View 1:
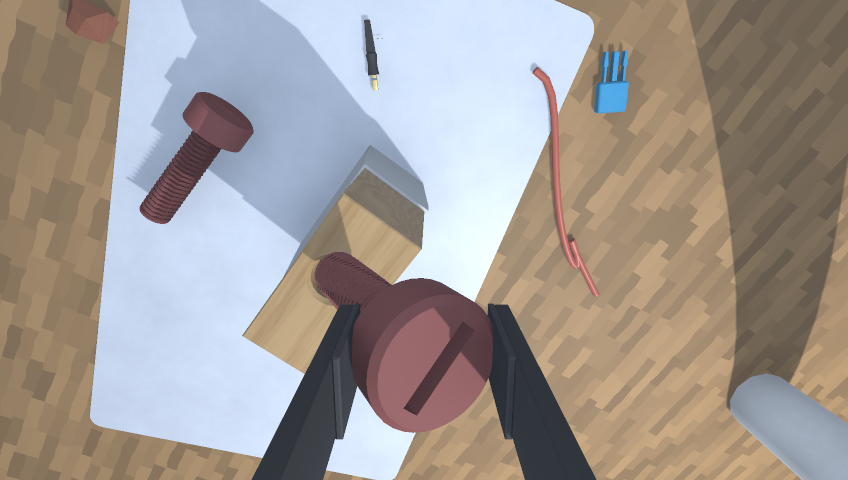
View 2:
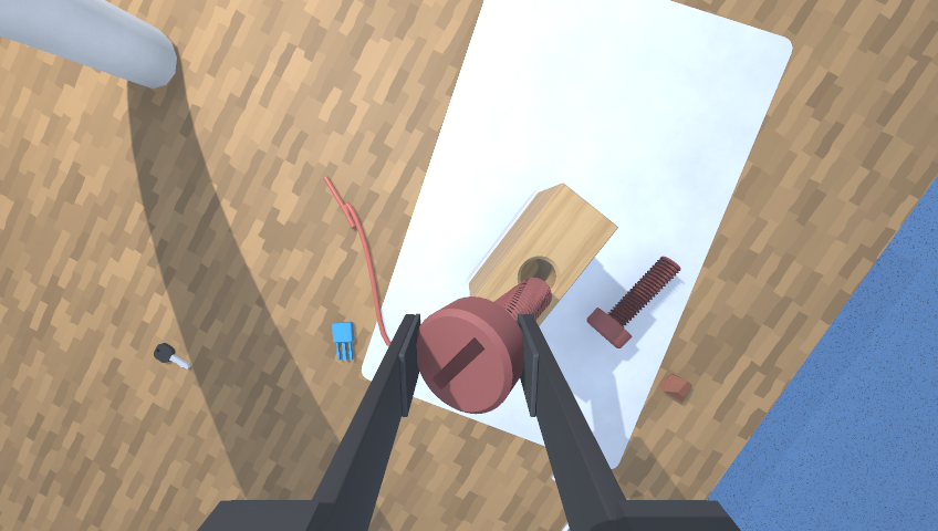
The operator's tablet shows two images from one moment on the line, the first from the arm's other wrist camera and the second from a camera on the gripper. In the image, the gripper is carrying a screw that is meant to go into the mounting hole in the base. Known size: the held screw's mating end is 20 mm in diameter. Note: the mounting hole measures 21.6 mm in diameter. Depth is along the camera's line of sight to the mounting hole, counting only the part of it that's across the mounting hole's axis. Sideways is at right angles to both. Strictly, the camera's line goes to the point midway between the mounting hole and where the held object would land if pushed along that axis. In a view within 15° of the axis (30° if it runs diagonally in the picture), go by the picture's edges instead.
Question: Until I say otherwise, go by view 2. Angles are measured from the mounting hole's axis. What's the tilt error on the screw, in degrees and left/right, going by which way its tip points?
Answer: 28.9° right

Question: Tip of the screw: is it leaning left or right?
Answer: Right.

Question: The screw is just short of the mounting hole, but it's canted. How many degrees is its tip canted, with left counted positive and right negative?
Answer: -28.9°

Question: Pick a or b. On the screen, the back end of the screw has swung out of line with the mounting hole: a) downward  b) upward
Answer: a

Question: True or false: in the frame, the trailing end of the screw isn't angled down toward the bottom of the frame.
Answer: False

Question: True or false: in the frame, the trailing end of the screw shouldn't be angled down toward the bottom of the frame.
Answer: True

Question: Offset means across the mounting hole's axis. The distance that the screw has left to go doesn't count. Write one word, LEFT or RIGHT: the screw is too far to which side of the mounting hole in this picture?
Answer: LEFT

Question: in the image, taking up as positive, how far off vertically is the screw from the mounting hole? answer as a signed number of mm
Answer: -7.7 mm
